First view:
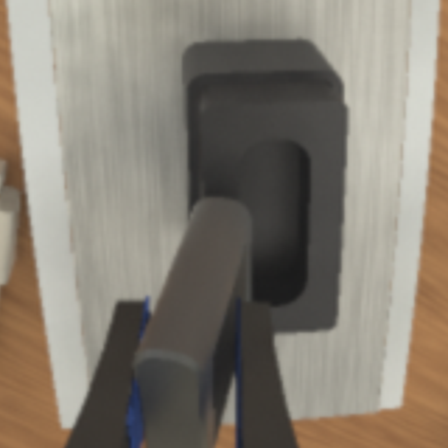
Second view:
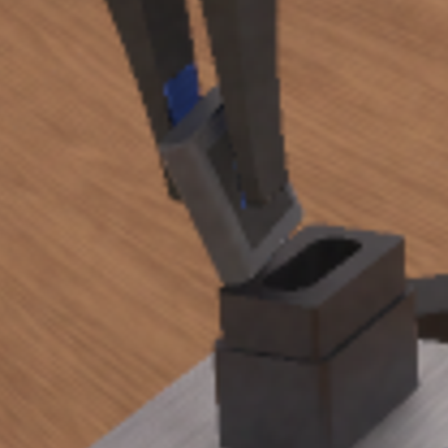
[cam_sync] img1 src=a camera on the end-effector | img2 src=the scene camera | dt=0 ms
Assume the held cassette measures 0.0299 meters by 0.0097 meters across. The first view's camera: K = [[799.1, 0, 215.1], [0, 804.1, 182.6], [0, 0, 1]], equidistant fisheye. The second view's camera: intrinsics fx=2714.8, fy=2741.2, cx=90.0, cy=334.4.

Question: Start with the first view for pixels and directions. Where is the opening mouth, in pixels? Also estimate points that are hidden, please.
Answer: [274, 227]
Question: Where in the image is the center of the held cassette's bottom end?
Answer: [223, 265]
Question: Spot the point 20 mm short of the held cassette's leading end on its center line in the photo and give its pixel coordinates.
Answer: [196, 350]
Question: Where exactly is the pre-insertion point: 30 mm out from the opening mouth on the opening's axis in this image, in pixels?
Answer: [302, 322]
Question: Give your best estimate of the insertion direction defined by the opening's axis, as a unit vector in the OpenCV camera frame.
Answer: [-0.07, -0.40, 0.92]
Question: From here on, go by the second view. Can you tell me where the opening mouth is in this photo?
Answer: [312, 263]
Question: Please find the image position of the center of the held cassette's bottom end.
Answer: [264, 250]
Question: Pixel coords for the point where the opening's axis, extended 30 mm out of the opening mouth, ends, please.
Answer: [306, 133]
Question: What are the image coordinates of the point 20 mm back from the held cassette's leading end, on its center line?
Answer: [228, 172]
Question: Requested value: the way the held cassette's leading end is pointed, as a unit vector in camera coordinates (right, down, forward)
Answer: [0.42, 0.83, 0.37]
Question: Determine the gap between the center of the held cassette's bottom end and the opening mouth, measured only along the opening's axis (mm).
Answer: 3.7
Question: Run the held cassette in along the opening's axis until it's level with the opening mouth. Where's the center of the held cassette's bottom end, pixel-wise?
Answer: [265, 266]
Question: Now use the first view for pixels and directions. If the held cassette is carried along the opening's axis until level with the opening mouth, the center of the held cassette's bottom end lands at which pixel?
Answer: [222, 255]
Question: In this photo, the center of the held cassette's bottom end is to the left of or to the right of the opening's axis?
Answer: Left
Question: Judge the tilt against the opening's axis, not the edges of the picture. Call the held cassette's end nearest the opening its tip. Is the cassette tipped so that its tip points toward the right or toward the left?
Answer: Its tip points toward the right.
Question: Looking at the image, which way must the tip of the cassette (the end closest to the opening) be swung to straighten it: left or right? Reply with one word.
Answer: left
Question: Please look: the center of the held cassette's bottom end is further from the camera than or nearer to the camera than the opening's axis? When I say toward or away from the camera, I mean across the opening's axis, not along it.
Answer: Further
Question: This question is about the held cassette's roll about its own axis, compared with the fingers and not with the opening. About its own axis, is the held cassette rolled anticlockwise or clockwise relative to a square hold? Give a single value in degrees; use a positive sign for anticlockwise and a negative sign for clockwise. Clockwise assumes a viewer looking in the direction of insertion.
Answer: 1
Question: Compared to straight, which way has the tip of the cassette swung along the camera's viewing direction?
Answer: Toward the camera
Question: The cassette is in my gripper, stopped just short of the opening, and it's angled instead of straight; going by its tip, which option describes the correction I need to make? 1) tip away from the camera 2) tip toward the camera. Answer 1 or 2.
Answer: 1
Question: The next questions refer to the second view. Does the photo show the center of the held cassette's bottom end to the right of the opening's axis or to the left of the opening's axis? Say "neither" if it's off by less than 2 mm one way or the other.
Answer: Left
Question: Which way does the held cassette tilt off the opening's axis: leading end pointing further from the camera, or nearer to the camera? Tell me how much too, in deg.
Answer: 2° further
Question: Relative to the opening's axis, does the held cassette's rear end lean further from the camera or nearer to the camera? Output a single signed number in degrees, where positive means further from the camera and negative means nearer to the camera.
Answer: -2
